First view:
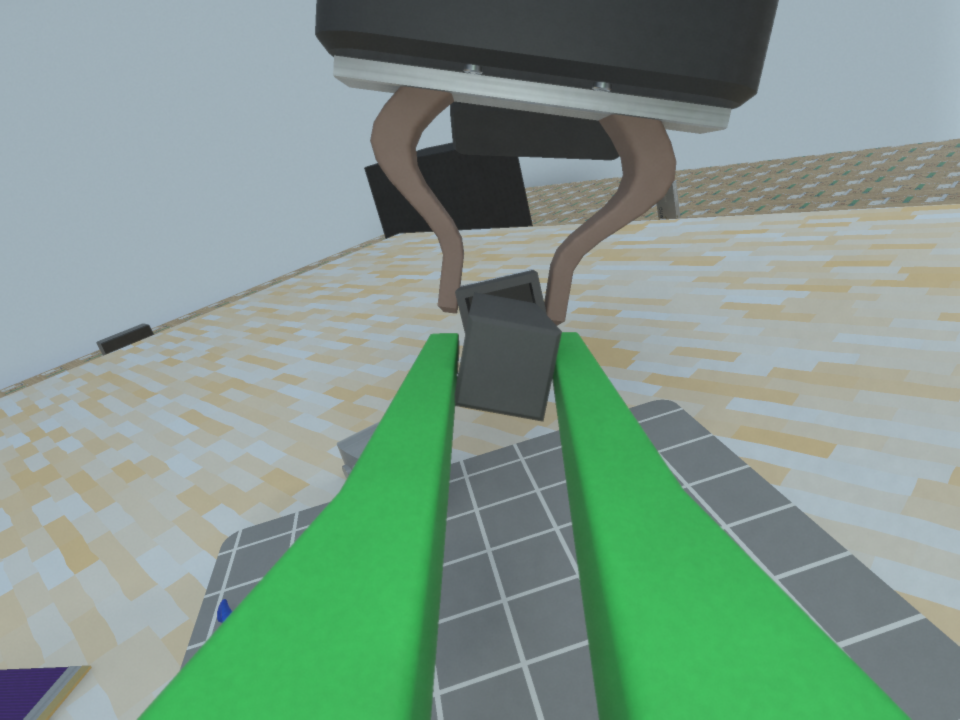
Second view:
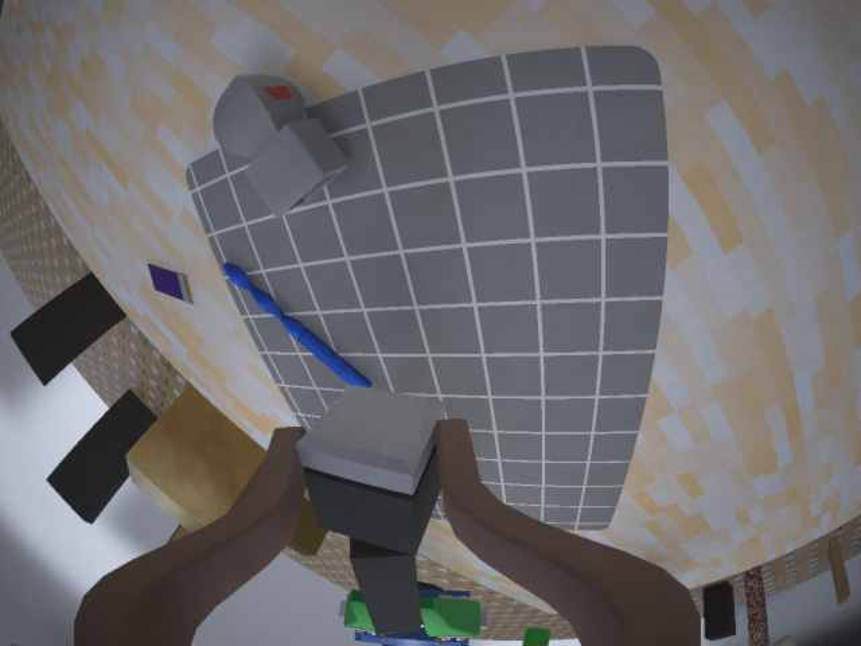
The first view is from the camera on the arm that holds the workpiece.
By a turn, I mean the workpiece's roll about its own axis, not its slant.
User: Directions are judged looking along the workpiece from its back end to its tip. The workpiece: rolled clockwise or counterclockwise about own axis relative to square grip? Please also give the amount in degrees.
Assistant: Clockwise, 11 degrees
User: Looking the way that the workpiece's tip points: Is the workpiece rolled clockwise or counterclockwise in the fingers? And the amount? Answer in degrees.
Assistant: Clockwise, 11 degrees
